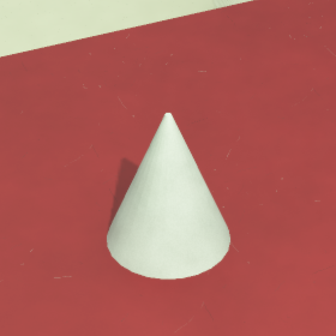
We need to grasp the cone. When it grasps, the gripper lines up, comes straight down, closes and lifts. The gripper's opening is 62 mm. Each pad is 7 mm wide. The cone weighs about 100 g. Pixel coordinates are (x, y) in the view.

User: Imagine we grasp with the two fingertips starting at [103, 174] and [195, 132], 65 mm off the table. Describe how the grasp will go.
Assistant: It's held firmly, and lifts cleanly.
